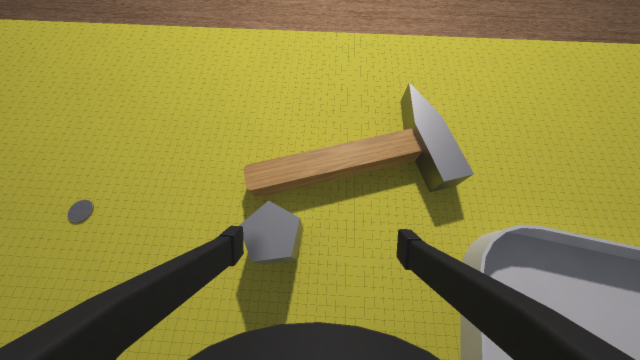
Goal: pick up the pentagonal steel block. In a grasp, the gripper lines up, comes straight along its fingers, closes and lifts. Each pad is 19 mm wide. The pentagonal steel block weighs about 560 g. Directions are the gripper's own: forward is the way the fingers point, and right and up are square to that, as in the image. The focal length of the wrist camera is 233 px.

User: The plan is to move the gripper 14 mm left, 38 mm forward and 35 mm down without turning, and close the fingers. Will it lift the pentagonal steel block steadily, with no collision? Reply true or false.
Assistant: false
